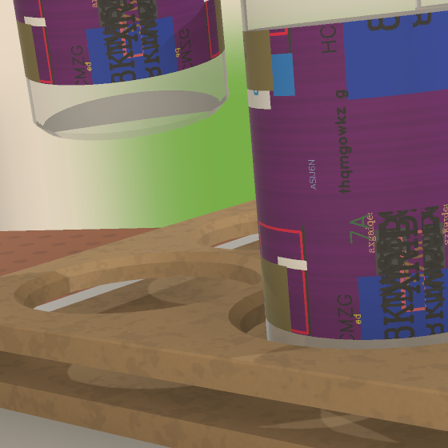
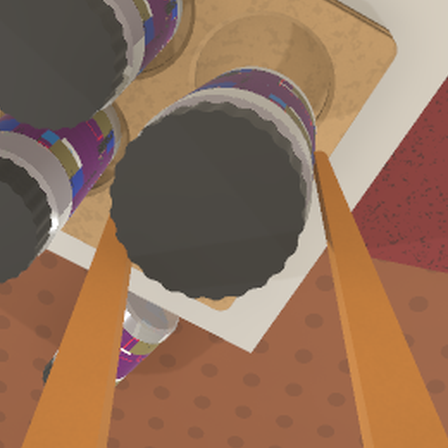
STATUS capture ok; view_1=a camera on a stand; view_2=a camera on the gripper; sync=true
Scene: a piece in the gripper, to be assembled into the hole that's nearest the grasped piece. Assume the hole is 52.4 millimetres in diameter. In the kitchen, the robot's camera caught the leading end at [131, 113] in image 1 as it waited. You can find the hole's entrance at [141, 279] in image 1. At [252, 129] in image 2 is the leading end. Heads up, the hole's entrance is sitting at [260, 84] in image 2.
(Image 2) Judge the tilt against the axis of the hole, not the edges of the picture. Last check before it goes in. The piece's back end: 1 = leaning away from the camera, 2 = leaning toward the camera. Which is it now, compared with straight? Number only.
2

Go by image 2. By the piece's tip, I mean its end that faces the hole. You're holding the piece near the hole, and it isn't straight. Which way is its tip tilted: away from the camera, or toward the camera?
away

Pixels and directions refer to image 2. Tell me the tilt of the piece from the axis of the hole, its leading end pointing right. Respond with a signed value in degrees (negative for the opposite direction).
3.4

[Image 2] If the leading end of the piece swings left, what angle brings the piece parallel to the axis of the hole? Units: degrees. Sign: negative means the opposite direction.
3.4

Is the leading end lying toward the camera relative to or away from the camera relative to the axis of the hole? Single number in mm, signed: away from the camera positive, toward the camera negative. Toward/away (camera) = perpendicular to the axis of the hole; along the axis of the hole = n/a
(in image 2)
5
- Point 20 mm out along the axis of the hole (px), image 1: [131, 189]
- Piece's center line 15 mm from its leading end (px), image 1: [122, 44]
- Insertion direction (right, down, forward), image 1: [0.11, 0.97, 0.24]
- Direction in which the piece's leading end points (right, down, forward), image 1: [0.14, 0.91, 0.40]
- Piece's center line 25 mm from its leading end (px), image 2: [243, 144]
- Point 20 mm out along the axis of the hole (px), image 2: [256, 100]
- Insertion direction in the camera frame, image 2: [0.13, -0.40, 0.91]
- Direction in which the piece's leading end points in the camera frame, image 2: [0.15, -0.24, 0.96]
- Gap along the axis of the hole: 36 mm
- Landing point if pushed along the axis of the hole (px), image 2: [260, 98]
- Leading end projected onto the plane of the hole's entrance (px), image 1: [147, 273]

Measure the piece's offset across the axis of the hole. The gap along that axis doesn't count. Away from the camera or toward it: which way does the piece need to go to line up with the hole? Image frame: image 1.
toward

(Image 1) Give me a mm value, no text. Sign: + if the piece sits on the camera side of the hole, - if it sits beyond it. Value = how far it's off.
-5

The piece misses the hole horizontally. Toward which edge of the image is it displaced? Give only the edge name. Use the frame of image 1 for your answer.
right

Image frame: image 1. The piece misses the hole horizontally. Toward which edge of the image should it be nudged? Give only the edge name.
left
